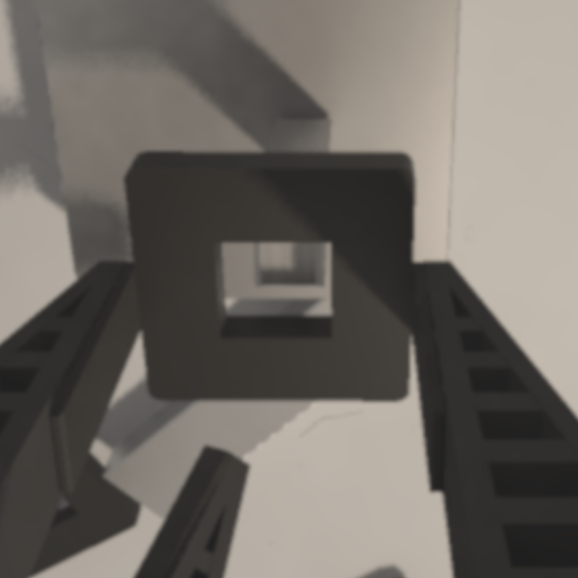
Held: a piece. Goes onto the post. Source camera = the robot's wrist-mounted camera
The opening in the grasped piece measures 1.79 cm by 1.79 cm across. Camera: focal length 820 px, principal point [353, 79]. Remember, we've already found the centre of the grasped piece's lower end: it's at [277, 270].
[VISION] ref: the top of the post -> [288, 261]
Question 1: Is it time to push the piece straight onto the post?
Yes. It's lined up and straight, so push it straight on.

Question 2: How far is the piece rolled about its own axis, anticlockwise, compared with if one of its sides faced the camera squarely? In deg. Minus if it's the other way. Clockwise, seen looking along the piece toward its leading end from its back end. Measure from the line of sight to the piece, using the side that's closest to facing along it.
+9.7

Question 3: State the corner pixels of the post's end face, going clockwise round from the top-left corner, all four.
[258, 237], [315, 237], [316, 285], [261, 285]

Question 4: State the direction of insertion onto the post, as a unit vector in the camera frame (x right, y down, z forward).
[0.01, -0.36, 0.93]

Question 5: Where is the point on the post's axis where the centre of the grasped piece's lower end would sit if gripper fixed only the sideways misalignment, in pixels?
[286, 272]

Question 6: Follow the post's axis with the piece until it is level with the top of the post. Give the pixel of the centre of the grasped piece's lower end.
[279, 259]

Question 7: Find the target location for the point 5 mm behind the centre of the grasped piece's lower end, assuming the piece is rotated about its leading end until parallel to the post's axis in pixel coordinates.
[274, 288]
